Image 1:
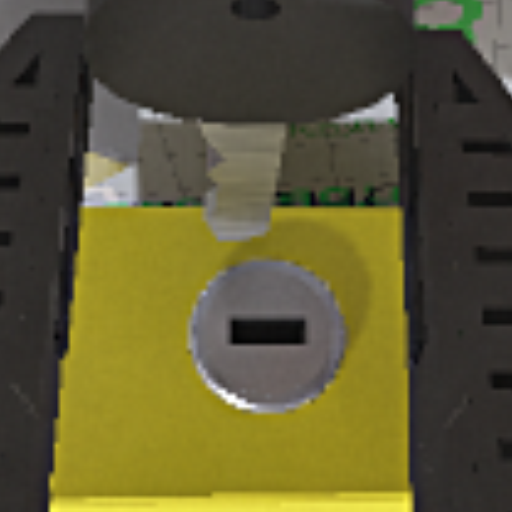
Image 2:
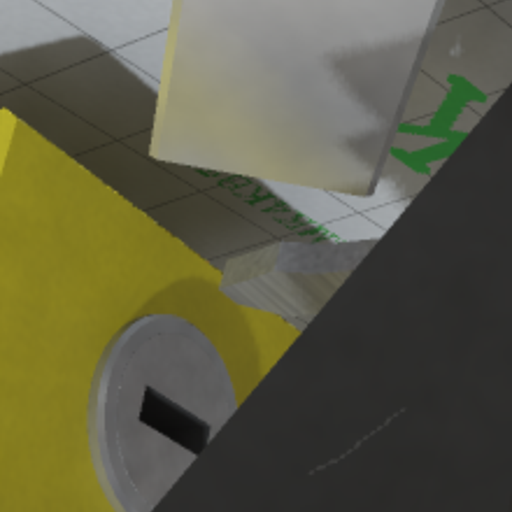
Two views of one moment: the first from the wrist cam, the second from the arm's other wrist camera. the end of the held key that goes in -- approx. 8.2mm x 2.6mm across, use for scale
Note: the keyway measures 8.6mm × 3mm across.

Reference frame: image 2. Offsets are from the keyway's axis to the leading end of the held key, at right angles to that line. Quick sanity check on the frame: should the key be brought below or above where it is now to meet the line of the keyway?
Below
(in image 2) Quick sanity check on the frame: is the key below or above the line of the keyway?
Above
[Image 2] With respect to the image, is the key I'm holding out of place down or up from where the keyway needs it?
up
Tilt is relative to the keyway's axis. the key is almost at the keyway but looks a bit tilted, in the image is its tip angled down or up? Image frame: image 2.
its tip is angled up.
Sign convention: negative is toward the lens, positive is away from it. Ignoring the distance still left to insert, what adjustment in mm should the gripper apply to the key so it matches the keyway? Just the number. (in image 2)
-0.7
